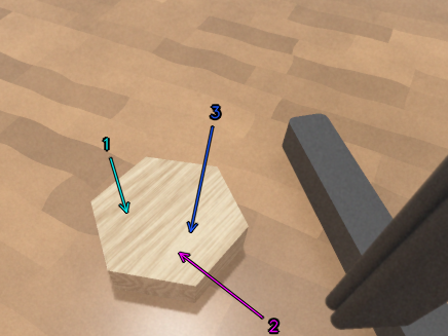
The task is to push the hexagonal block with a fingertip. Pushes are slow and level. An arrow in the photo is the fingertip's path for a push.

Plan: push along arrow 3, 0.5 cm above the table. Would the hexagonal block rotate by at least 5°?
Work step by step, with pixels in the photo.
The push goes from [212, 126] to [190, 231].
In the photo, it goes mostly down.
The center of mass is at [168, 224]. Projected to the push's height, it's at [169, 230].
The push's line passes right of the center of mass.
Pushing down, right of the center of mass, turns it clockwise.
Answer: Yes.
